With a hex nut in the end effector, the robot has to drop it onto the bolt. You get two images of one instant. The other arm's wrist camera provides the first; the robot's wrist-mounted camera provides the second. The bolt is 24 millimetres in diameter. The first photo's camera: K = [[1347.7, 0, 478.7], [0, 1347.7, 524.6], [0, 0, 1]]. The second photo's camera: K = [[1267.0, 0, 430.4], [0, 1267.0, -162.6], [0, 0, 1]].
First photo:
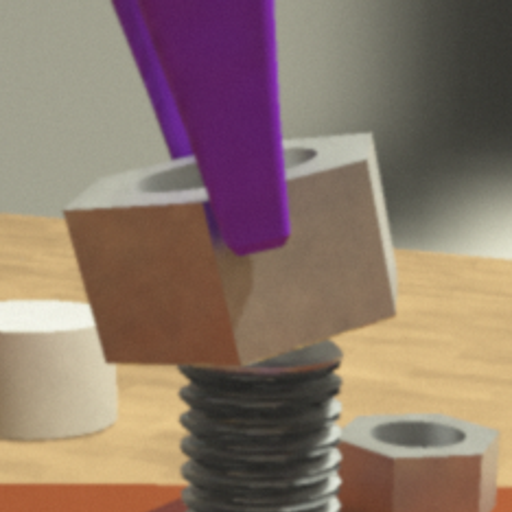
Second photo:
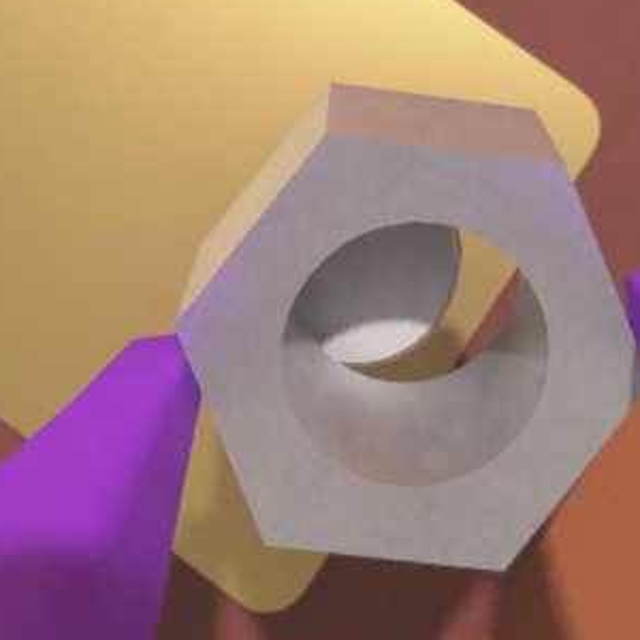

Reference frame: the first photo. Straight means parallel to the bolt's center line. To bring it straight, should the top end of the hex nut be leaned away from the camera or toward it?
Lean it 3 degrees away from the camera.
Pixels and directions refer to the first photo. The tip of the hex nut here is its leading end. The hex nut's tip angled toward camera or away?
away
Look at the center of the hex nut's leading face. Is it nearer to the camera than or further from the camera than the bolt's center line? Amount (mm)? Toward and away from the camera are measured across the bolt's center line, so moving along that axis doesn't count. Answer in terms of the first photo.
6 mm nearer
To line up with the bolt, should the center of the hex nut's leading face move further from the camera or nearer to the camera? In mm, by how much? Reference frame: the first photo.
6 mm further
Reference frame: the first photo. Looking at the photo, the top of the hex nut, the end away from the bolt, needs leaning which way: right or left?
right
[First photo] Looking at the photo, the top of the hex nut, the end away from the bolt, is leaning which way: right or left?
left
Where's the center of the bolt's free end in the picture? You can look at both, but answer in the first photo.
(261, 344)
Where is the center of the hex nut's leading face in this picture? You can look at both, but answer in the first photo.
(259, 318)
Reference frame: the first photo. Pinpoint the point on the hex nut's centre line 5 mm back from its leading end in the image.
(251, 283)
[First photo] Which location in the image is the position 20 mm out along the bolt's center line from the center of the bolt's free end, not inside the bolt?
(261, 202)
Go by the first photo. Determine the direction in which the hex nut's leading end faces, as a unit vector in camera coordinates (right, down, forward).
[0.15, 0.90, 0.41]
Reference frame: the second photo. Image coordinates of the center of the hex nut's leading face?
(406, 270)
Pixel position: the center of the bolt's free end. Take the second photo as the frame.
(356, 259)
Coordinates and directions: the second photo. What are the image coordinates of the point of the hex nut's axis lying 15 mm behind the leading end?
(413, 329)
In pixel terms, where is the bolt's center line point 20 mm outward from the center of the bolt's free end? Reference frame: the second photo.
(346, 290)
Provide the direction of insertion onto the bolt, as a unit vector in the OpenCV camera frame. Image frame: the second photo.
[-0.01, 0.18, 0.98]
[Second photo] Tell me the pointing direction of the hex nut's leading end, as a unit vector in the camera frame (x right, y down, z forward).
[-0.06, -0.04, 1.00]
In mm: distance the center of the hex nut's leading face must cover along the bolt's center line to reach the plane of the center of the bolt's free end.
5 mm
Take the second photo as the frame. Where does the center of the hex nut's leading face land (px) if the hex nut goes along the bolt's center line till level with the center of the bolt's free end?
(406, 263)
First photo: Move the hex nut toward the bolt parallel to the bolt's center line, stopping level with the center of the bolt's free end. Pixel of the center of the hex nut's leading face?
(259, 353)
